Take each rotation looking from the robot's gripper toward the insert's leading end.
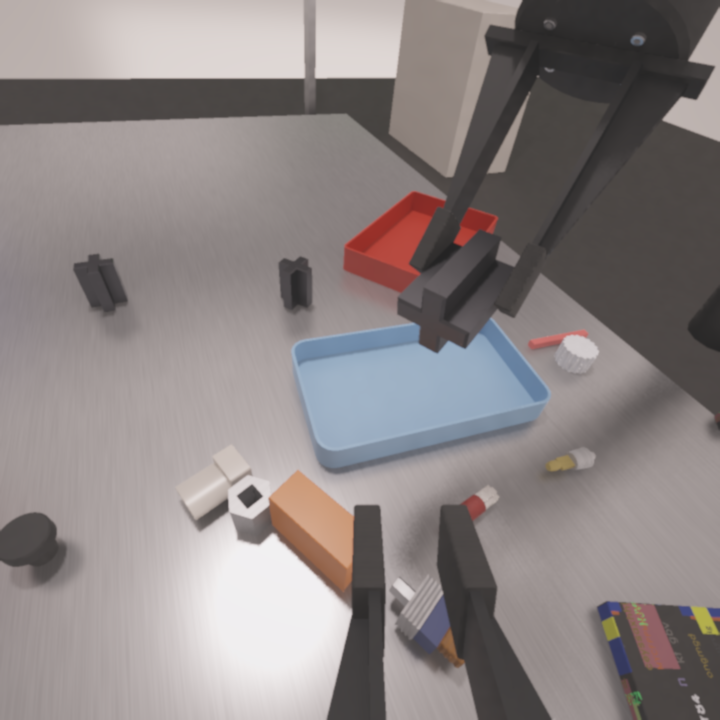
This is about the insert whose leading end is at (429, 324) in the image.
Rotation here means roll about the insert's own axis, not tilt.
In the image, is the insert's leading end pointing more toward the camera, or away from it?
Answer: Toward
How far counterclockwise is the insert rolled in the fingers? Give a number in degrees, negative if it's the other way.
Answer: -2
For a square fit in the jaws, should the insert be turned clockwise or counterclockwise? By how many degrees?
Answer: 2 deg counterclockwise
